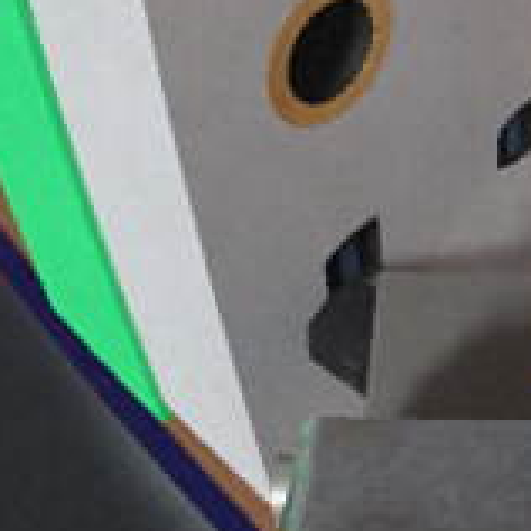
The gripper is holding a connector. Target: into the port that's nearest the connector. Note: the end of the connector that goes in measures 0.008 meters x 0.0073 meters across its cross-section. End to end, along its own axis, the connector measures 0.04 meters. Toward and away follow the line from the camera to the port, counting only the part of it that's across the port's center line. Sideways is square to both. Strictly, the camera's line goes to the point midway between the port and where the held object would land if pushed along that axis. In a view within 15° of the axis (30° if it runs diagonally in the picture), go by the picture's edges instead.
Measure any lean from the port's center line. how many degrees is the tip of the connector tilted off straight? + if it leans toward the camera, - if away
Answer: +9°
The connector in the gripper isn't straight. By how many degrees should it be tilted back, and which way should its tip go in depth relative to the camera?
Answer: 9°, tip away from the camera
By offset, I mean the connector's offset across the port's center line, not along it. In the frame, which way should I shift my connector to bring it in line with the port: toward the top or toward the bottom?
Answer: top
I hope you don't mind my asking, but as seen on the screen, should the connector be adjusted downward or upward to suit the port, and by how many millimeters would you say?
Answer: Upward, 6 mm
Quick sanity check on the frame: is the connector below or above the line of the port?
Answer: Below
